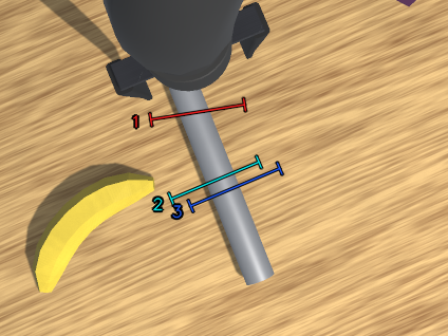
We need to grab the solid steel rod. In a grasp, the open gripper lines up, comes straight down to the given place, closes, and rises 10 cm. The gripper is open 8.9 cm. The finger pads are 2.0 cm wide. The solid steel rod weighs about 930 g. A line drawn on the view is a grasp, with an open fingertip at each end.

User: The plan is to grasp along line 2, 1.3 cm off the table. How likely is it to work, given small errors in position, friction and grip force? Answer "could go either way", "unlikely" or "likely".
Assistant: likely
